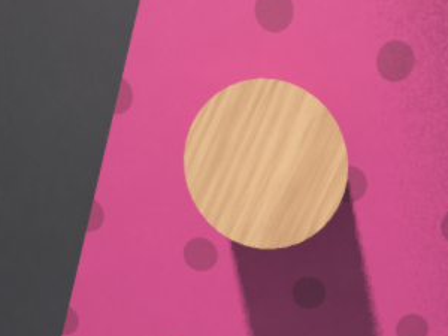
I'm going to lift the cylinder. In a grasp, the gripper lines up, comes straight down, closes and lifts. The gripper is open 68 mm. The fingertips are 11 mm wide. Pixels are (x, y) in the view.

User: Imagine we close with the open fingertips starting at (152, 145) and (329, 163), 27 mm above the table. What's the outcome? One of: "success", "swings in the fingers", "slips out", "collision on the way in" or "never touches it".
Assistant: collision on the way in
